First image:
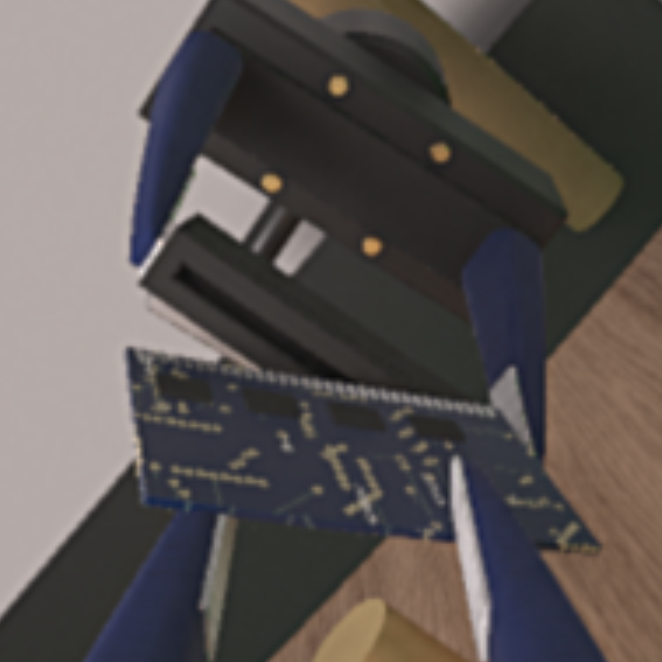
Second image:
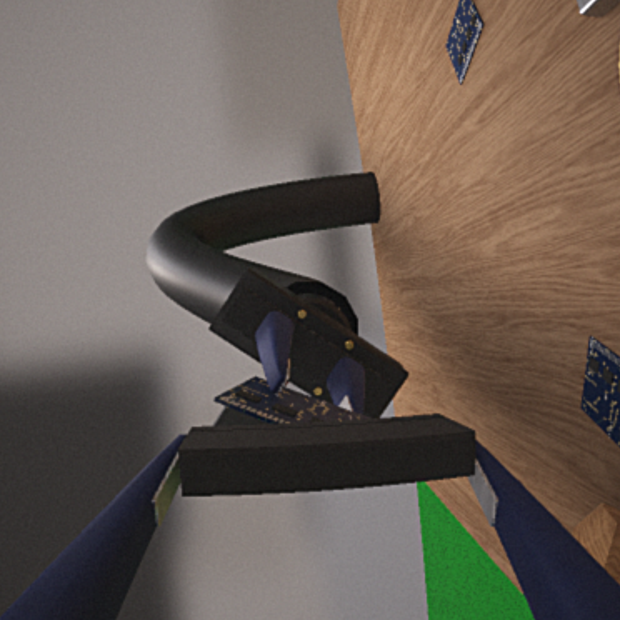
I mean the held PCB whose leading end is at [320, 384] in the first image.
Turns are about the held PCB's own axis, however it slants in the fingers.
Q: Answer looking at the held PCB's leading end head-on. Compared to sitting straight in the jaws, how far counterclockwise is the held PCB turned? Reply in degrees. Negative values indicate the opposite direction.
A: 16.7

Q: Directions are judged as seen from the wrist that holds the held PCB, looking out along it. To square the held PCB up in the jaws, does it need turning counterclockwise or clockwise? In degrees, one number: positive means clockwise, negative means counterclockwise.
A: -16.7

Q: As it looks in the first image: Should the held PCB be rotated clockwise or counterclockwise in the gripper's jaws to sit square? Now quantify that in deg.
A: counterclockwise, 16.7°

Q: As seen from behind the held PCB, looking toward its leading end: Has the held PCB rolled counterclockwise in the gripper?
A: no
